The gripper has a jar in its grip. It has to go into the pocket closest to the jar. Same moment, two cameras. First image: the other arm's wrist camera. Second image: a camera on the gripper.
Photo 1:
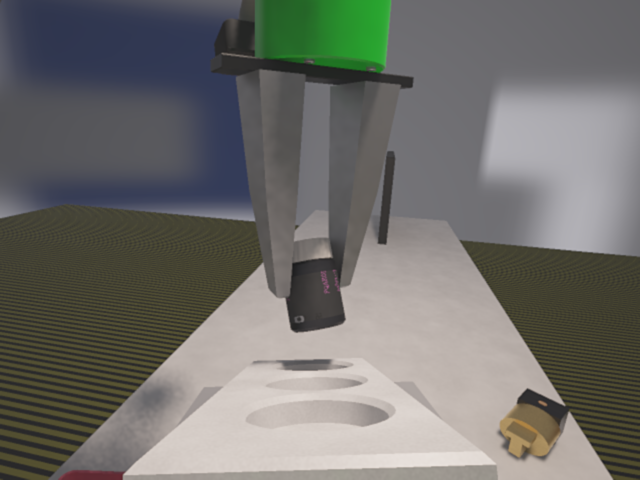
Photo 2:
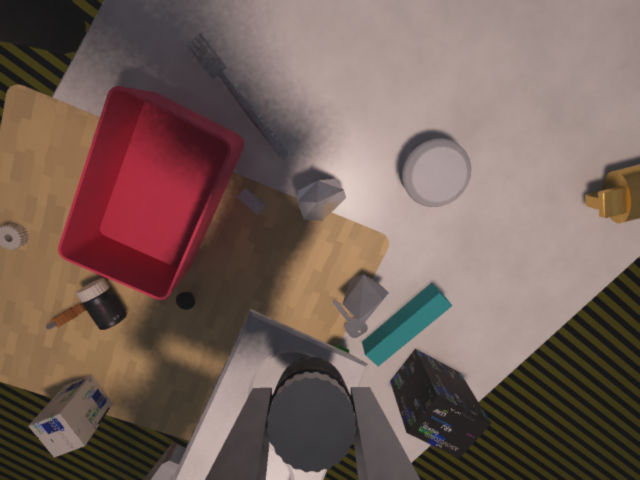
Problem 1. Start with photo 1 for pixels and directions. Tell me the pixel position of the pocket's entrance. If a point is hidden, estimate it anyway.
(312, 365)
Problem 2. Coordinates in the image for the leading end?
(318, 327)
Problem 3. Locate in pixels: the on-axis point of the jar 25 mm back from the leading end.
(311, 286)
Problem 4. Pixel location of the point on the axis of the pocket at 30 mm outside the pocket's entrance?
(310, 311)
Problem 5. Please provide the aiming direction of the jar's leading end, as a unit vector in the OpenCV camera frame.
[0.18, 0.97, -0.15]
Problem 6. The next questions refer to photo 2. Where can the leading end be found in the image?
(311, 391)
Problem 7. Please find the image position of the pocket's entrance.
(291, 393)
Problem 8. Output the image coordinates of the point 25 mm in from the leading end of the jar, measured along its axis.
(311, 405)
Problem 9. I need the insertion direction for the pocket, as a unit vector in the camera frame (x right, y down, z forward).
[-0.15, 0.14, 0.98]
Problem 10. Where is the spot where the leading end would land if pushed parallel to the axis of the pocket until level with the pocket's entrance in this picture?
(305, 382)
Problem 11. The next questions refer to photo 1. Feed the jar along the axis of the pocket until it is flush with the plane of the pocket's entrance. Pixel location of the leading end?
(319, 363)
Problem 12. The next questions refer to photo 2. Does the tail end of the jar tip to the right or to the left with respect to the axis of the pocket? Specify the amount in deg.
9 degrees left
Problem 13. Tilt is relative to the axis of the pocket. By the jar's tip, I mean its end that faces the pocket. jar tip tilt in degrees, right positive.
9
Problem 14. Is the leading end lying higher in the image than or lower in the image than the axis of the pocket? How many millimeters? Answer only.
5 mm higher
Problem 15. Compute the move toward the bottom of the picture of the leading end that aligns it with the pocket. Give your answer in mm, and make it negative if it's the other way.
5
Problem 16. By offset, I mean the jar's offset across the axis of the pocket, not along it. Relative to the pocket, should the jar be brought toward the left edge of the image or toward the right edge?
It should be brought toward the left edge.
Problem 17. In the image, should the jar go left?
Yes
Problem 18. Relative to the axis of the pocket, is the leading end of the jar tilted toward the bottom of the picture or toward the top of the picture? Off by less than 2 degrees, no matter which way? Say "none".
none
